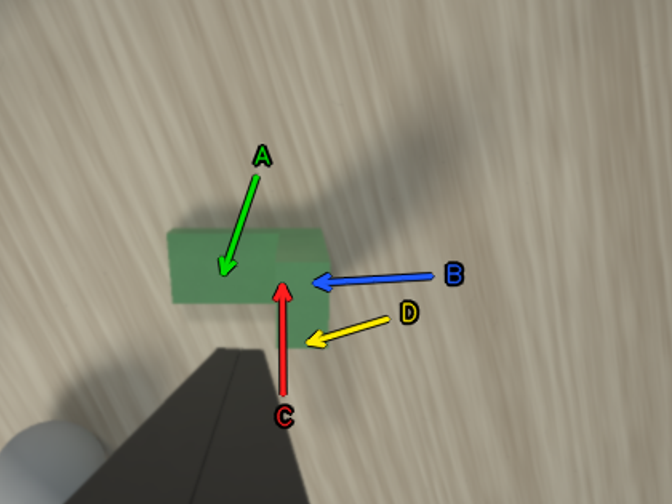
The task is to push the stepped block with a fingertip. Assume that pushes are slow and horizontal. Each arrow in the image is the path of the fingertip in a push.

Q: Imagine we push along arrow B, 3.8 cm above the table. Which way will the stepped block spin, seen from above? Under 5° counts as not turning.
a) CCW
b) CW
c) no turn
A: c
